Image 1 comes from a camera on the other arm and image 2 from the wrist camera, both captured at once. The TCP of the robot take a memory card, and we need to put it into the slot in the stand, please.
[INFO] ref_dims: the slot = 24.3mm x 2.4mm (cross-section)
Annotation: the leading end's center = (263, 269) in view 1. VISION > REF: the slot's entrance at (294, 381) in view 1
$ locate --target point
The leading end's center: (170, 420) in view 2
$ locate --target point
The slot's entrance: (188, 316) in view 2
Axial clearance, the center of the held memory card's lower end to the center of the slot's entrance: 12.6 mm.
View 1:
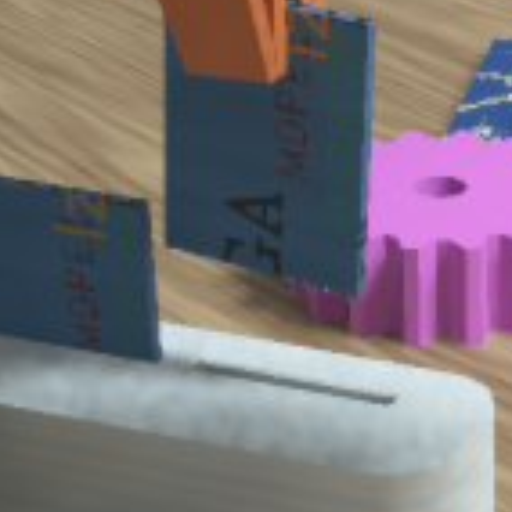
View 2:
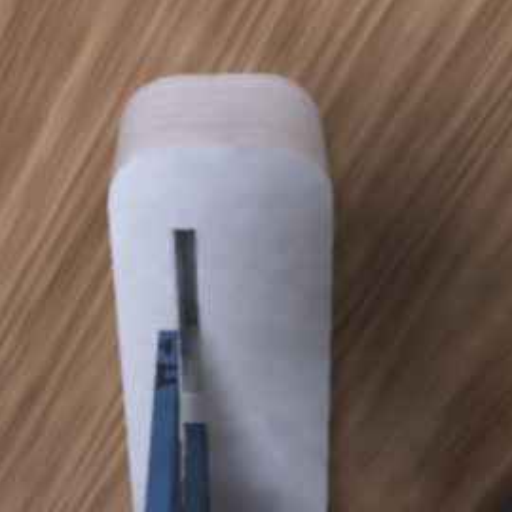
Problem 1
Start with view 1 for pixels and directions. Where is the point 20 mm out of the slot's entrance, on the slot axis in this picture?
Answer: (286, 219)

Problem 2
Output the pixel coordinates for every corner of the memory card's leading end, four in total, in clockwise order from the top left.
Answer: (163, 247), (173, 240), (364, 291), (356, 299)

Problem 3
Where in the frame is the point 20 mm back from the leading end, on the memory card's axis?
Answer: (267, 103)

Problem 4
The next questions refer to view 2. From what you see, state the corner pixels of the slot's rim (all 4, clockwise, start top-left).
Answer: (173, 231), (195, 231), (202, 394), (182, 395)

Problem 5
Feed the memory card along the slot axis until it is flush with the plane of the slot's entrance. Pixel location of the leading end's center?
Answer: (175, 343)

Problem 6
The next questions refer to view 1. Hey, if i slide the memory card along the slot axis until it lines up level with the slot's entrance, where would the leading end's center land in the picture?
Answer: (269, 369)

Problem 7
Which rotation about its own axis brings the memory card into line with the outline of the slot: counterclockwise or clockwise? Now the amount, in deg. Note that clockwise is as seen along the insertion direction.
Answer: counterclockwise, 1°

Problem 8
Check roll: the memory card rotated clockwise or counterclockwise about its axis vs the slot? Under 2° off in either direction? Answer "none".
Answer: none

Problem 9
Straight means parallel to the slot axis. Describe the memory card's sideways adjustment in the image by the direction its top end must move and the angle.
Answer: Left, 4°

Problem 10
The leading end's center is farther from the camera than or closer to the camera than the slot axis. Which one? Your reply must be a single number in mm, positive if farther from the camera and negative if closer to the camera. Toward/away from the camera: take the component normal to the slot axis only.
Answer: 3

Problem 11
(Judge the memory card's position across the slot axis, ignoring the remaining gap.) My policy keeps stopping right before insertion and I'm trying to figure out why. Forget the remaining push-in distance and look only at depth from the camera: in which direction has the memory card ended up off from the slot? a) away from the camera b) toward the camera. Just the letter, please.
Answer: a

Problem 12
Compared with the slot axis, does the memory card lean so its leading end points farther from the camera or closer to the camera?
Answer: farther

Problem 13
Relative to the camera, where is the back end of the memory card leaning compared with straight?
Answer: Toward the camera

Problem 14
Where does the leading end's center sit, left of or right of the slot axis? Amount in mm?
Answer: left, 3 mm

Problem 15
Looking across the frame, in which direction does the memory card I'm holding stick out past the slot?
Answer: To the left.

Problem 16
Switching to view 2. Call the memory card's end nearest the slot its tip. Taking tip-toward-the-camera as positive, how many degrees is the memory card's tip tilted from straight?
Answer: -5 degrees

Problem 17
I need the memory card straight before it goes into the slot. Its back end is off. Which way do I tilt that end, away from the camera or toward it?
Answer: Away from the camera.

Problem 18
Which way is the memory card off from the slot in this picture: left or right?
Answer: left

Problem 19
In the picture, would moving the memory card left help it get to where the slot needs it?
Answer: No
